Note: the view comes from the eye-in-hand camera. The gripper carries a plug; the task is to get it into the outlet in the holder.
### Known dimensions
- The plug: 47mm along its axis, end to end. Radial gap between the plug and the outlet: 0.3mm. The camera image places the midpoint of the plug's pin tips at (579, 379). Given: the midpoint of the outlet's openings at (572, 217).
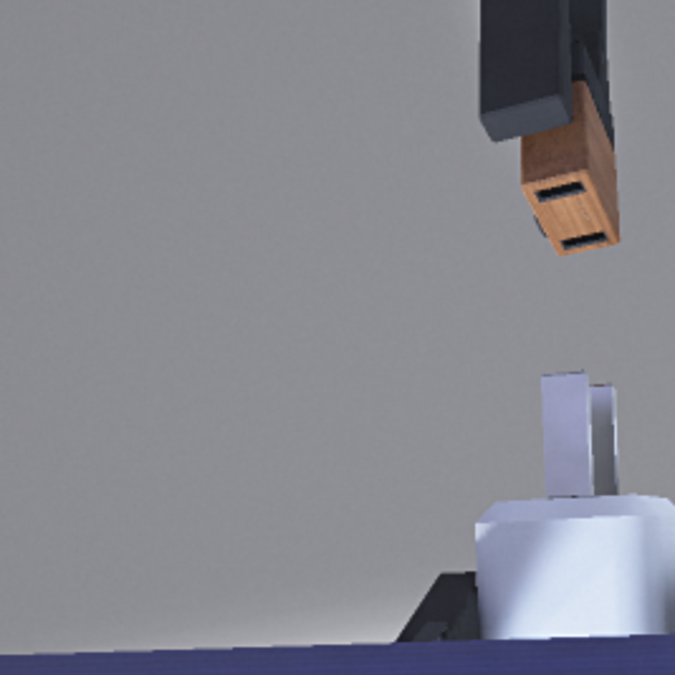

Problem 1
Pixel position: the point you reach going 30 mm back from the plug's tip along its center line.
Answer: (587, 594)

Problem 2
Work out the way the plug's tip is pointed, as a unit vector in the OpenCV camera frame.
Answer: [-0.04, -1.00, 0.06]

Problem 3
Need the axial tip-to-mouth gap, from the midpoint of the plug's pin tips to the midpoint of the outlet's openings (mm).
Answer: 32 mm

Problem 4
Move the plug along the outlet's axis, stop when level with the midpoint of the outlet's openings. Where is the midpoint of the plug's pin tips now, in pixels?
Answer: (572, 195)

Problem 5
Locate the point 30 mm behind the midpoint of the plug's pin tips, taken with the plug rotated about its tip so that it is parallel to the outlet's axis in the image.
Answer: (587, 582)

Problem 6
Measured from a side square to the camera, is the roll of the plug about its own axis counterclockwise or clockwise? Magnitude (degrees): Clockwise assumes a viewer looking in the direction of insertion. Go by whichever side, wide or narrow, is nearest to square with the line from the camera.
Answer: Counterclockwise, 17°

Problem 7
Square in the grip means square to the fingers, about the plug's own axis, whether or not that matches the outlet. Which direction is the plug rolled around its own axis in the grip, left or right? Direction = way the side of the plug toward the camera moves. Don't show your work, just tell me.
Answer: Left

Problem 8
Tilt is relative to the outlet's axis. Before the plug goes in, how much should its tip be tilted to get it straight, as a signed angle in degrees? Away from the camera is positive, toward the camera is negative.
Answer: +21°

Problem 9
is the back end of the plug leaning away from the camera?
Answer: yes

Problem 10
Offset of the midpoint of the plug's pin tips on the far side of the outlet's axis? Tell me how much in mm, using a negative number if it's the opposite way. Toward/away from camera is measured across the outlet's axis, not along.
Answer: -5

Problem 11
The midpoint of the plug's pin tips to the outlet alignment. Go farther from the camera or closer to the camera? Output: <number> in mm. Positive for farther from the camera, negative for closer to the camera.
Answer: 5
